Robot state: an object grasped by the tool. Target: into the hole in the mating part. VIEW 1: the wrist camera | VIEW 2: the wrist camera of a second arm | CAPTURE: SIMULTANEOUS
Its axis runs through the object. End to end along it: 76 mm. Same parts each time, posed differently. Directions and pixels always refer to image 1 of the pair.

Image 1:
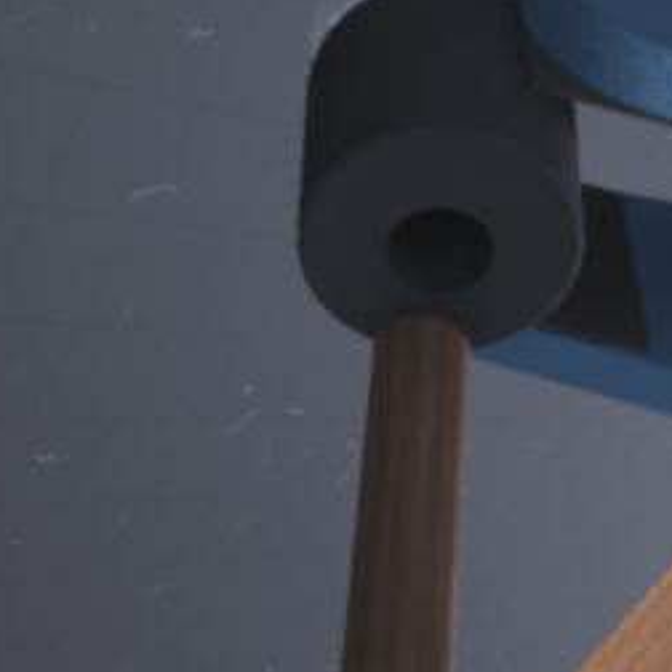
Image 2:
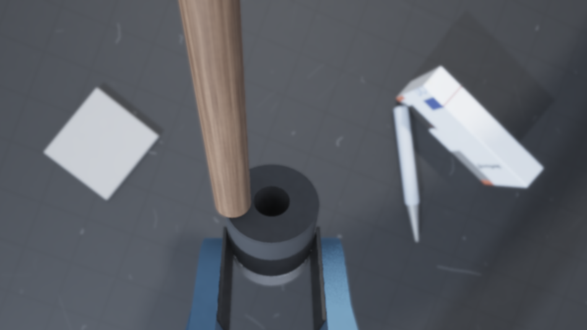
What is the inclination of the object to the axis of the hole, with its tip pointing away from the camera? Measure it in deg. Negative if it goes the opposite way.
+2

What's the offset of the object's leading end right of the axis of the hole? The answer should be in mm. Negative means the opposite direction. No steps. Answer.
-1.3

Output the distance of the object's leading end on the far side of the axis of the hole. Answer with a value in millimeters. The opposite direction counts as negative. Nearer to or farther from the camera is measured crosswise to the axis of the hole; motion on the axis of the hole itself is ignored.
+8.2
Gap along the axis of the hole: 1.9 mm

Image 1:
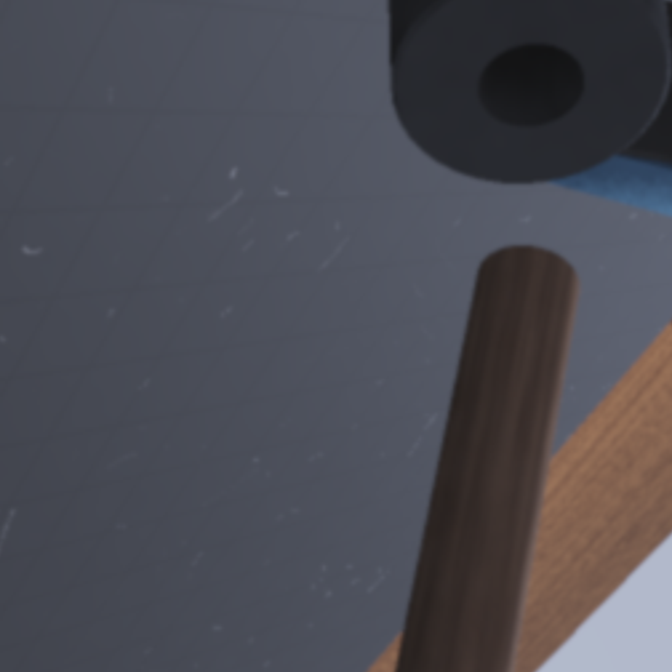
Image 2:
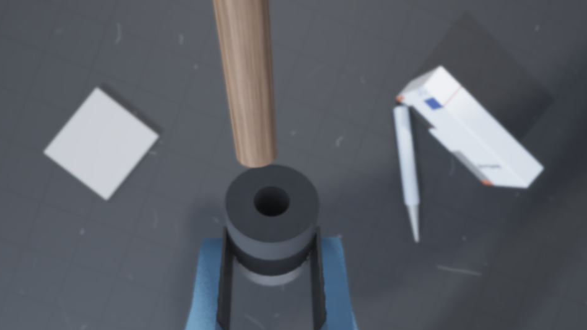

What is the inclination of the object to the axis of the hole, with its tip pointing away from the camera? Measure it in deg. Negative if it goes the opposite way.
+2

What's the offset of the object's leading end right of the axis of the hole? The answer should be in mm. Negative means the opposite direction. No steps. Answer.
-1.2

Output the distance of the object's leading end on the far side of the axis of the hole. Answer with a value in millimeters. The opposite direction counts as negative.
+2.4
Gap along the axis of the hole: 16.0 mm

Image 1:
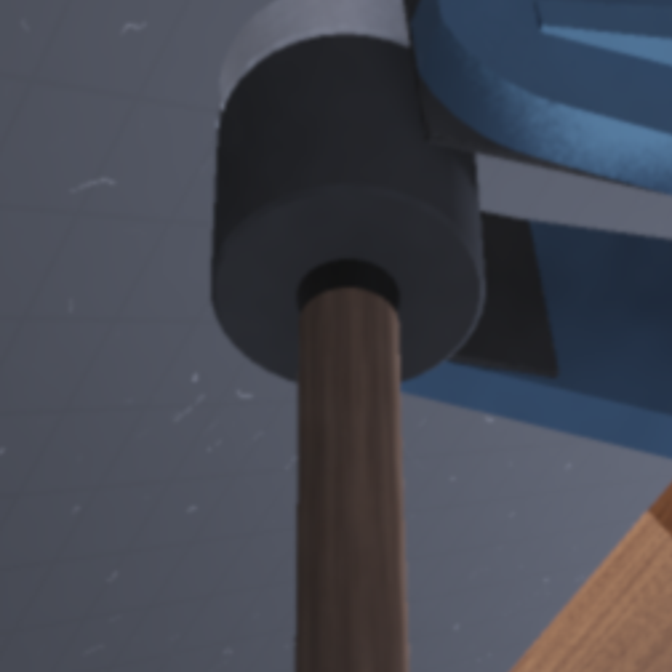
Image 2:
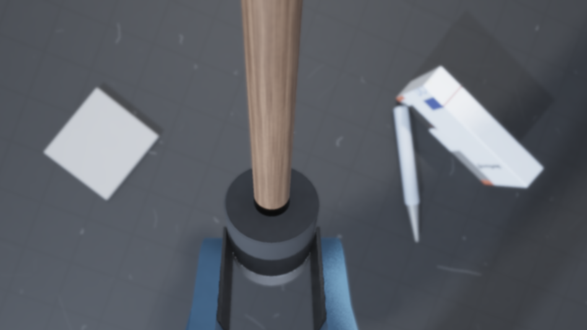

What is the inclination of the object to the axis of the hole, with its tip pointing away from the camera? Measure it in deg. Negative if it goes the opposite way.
0

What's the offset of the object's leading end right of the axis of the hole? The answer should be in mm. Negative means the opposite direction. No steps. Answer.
0.0

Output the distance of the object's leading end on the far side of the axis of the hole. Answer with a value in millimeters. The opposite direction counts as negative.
0.0
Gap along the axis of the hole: 2.8 mm

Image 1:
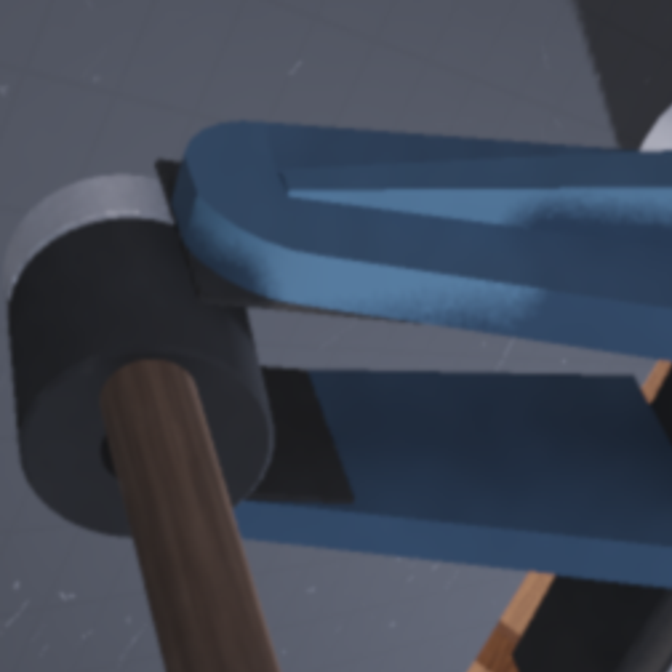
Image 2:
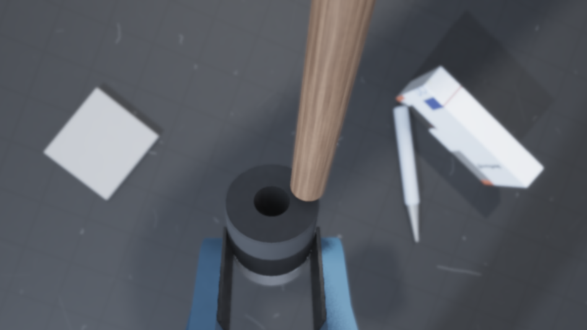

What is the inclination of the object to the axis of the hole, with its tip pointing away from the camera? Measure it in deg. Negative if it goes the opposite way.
0

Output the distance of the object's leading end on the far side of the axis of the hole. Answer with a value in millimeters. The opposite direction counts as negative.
-8.0
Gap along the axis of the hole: 3.0 mm

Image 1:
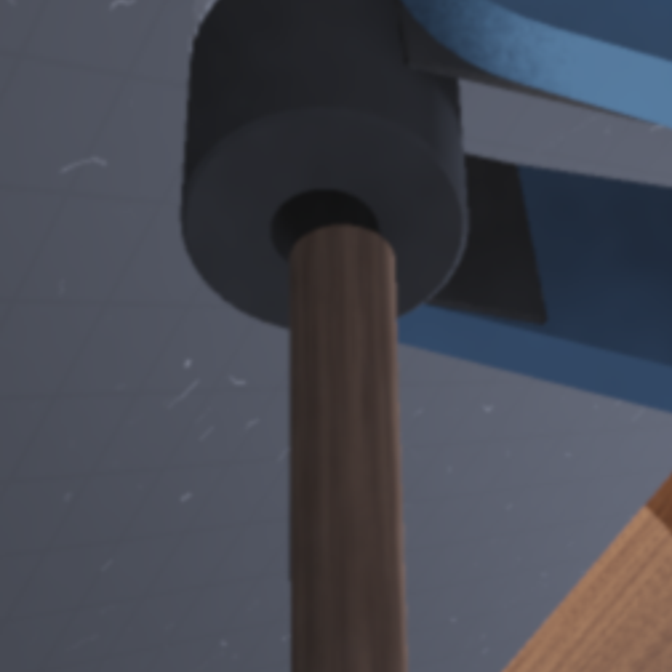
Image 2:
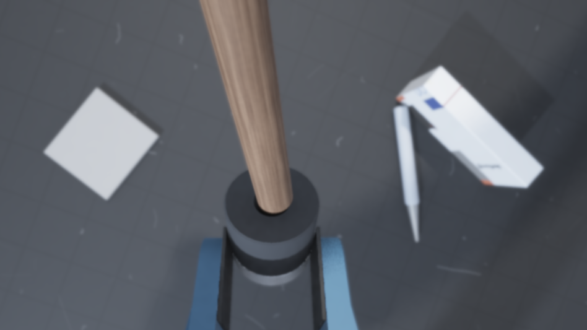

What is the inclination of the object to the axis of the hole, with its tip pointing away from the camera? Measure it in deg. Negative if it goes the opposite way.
-7

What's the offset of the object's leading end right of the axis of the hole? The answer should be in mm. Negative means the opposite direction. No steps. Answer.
+1.2

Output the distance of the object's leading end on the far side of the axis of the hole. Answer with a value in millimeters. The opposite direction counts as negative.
-0.3
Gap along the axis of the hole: 3.3 mm
